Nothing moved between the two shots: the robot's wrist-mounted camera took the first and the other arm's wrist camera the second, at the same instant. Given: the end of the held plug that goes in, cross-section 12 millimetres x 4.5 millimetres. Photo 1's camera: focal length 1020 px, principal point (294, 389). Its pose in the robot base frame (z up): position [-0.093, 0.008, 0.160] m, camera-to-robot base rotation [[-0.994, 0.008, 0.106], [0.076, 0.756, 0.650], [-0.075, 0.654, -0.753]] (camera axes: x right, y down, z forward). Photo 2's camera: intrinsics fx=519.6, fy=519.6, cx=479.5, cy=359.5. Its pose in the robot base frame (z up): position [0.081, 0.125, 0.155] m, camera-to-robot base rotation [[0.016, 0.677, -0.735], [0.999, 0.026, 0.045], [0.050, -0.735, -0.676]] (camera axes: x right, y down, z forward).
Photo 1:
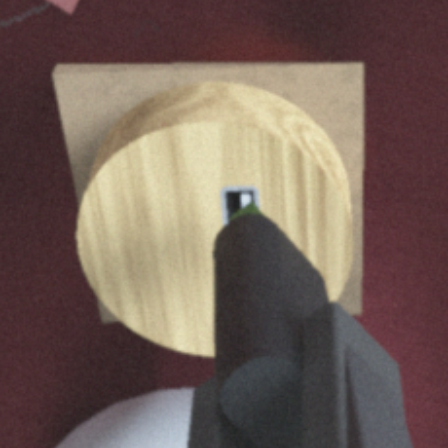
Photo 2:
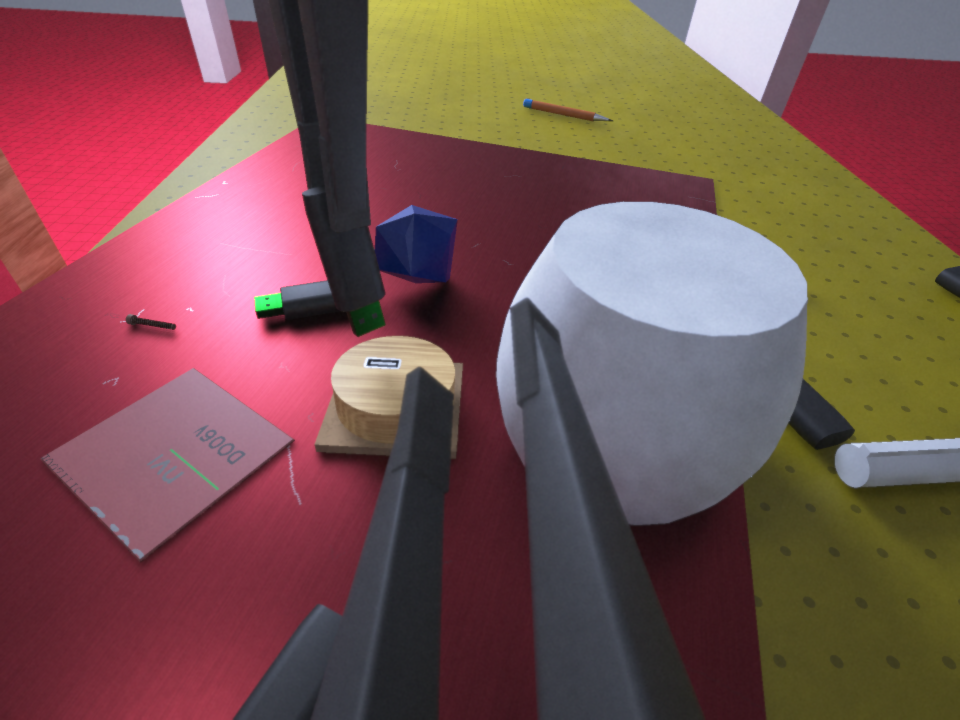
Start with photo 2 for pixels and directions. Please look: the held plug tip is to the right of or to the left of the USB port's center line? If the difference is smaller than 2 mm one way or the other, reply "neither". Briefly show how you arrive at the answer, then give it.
Leading end at (369, 329), USB port at (382, 363)
Gap along the axis ≈ 12.4 mm
Pushed straight in, it lands at (372, 355)
Its miss has a component of 9.9 px to the left
Scale that way ≈ 2.61 px/mm
Offset = 9.9 / 2.61 = 3.8 mm
So: Left
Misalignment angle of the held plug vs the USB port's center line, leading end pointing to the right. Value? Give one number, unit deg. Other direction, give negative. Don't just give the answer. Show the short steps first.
Leading end at (369, 329)
30 mm back along its center line: (348, 255)
If it were straight, that would be at (362, 257)
The difference has a component of 14.4 px to the left
At about 2.97 px/mm, that's 14.4 / 2.97 = 4.8 mm
Its back end leans asin(4.8 / 30) = 9° that way, so its leading end points to the right
So: 9
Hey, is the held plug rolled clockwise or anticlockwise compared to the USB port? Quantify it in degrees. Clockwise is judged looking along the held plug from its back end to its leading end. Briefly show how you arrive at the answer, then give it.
Across its leading end, its midline runs from (355, 335) to (383, 323)
Matched to the USB port, that would run from (354, 331) to (385, 327)
So it's rolled about 37° anticlockwise
So: Anticlockwise, 37°
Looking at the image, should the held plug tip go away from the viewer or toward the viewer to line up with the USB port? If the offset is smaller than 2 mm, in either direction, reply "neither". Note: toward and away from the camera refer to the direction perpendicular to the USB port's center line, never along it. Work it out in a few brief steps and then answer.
Photo 2: leading end at (369, 329), USB port at (382, 363)
Photo 1: leading end at (265, 237), USB port at (241, 222)
Let g be the gap along the axis, d the offset away from photo 2's camera, and s the offset to the right in photo 2
s ≈ -3.8 mm
In photo 2 it looks 13.1 mm out along the axis: 0.78 g + 0.62 d + 0.01 s = 13.1
In photo 1 it looks 3.8 mm across the axis (right is positive): 0.94 d + 0.35 s = 3.8
Solving: g = 12.5 mm, d = 5.5 mm
So: Toward
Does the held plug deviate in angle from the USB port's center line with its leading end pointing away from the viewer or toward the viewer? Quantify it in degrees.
Toward, 7°
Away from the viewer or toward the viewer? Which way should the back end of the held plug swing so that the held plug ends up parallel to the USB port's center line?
Toward
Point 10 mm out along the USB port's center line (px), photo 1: (239, 256)
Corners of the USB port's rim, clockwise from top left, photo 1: (224, 190), (253, 189), (258, 253), (230, 254)
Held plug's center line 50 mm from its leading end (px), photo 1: (288, 404)
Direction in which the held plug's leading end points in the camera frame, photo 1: [-0.07, -0.50, 0.86]
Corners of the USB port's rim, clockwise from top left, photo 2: (368, 358), (399, 360), (397, 367), (365, 366)
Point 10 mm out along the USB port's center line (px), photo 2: (381, 342)
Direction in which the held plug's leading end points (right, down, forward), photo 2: [0.13, 0.83, 0.55]
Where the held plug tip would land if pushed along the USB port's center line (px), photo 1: (267, 195)
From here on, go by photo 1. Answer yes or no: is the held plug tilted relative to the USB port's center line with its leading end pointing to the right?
No
